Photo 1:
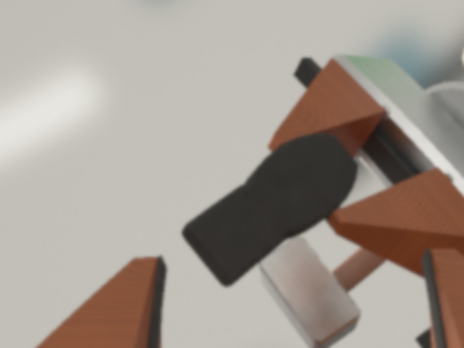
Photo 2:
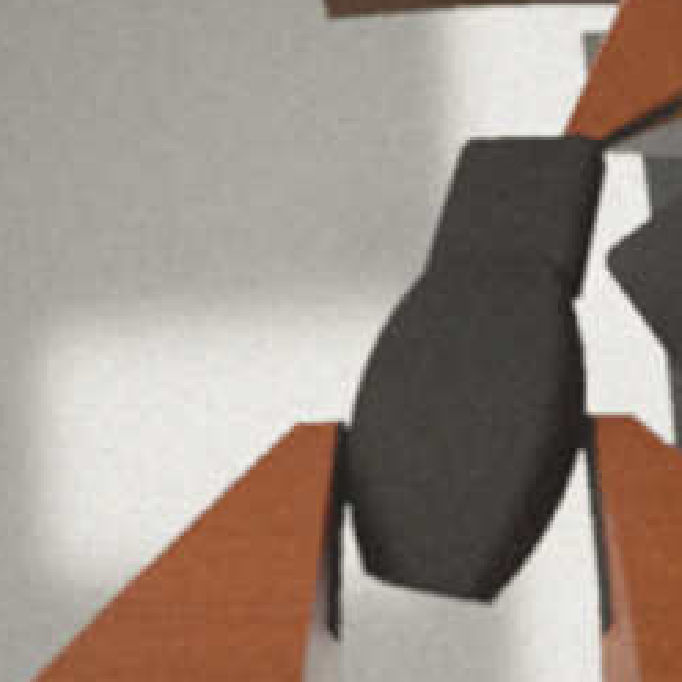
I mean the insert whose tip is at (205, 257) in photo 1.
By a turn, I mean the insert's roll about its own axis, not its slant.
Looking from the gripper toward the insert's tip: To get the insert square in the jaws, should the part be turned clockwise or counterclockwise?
clockwise
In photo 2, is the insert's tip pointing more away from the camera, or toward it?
away
